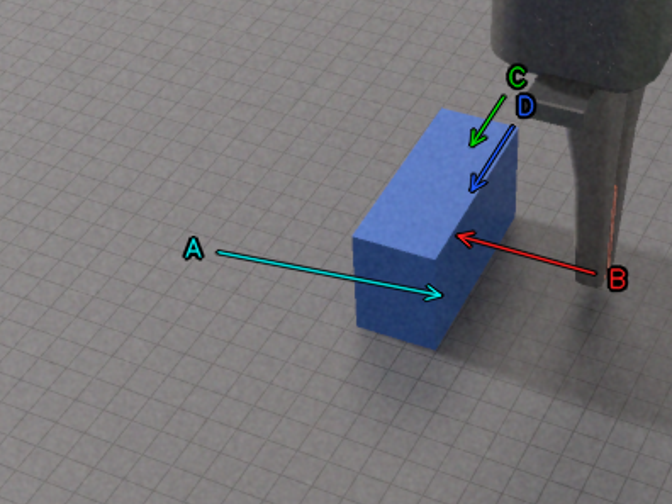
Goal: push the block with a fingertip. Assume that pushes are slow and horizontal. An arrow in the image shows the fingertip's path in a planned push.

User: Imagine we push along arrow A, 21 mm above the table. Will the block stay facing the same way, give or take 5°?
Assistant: No.

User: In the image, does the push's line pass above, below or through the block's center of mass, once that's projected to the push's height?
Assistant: Below it

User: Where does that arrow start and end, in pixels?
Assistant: From (218, 252) to (440, 295)
